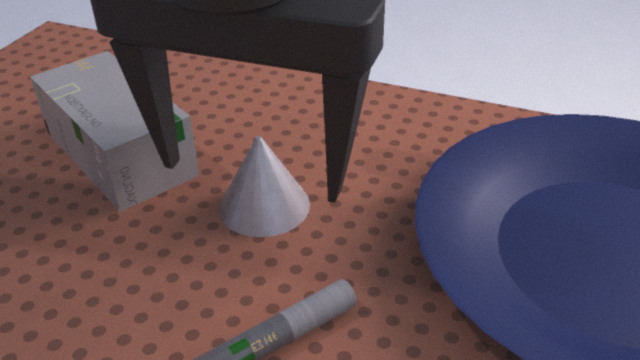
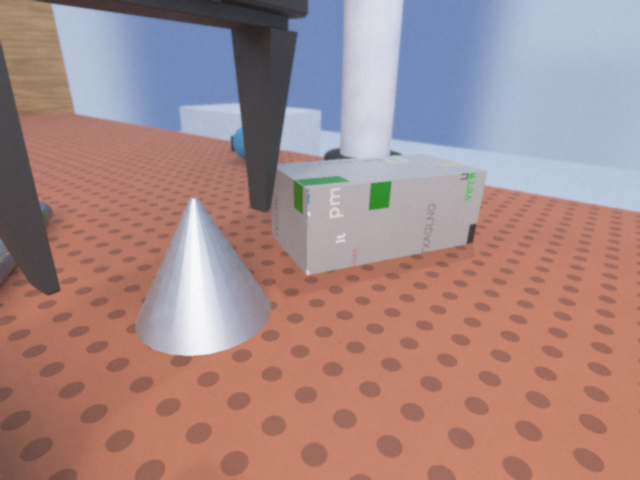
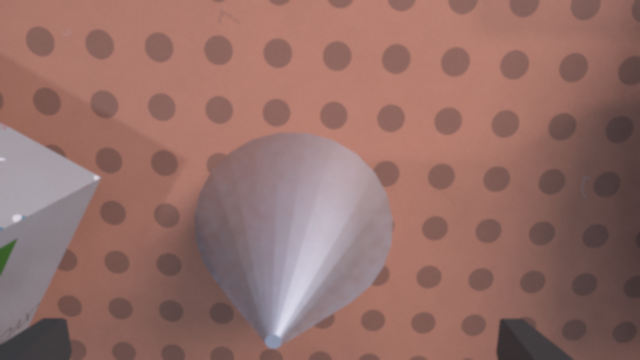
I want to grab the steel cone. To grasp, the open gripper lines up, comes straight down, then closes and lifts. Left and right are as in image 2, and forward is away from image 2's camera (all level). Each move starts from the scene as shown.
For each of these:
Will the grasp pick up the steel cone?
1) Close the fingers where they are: No.
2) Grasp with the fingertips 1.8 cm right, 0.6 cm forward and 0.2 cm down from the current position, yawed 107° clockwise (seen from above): No.
